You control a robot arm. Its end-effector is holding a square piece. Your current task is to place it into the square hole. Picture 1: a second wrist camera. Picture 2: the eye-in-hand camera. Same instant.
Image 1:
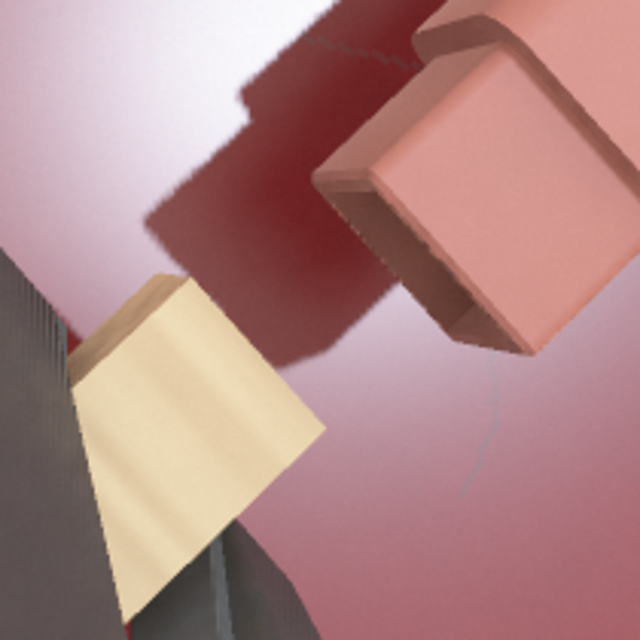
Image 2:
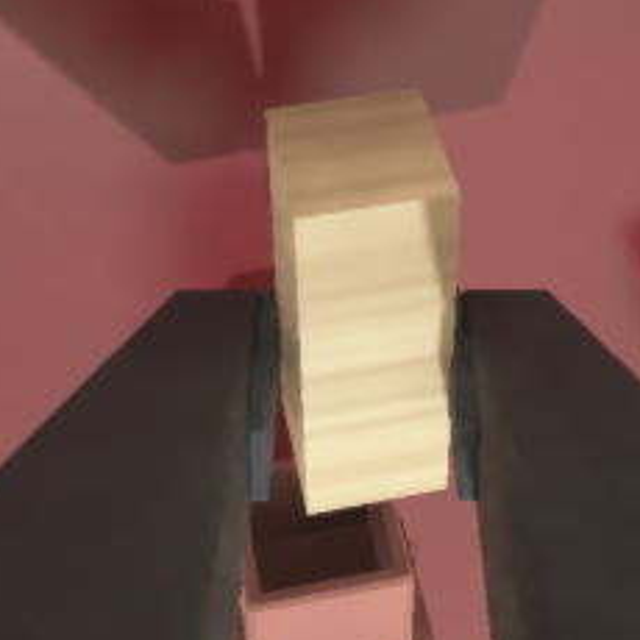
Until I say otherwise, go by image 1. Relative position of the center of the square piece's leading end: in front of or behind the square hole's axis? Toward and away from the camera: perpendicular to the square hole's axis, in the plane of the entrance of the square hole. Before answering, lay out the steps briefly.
Image 1: leading end at (237, 346), square hole at (413, 264)
Image 2: leading end at (362, 443), square hole at (316, 521)
Let g be the gap along the axis, d the offset away from image 1's camera, and s the offset downward in image 1
s ≈ -3.4 mm
In image 1 it looks 10.3 mm out along the axis: 0.98 g + 0.2 d = 10.3
In image 2 it looks 5.6 mm out along the axis: 0.56 g + 0.77 d - 0.29 s = 5.6
Solving: g = 10.9 mm, d = -1.9 mm
So: in front
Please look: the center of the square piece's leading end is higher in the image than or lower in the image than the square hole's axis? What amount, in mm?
higher, 3.4 mm
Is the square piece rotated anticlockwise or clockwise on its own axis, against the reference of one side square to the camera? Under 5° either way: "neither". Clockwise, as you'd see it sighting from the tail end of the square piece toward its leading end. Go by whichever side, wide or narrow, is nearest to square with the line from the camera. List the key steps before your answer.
Across its leading end, its midline runs from (173, 274) to (302, 419)
Square to the camera, that would run from (171, 275) to (305, 419)
So it's rolled about 11° clockwise
So: clockwise
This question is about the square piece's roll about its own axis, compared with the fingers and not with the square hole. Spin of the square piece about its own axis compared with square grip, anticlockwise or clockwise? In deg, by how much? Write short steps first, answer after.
Across its leading end, its midline runs from (173, 274) to (302, 419)
Square in the fingers, that would run from (178, 276) to (296, 415)
So it's rolled about 12° anticlockwise
So: anticlockwise, 12°
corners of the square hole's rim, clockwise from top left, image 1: (323, 193), (375, 191), (511, 343), (447, 331)
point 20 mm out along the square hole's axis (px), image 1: (160, 507)
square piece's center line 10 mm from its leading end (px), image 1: (107, 471)
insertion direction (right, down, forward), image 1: [0.74, -0.66, 0.16]
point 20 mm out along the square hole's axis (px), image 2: (310, 363)
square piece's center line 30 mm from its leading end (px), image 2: (359, 162)
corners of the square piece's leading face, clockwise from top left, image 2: (282, 400), (412, 377), (446, 488), (307, 514)
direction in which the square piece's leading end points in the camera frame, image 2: [0.02, 0.80, 0.59]
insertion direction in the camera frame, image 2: [0.02, 0.80, 0.59]
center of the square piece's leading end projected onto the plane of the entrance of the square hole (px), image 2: (362, 525)
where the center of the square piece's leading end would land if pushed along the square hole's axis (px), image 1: (375, 216)
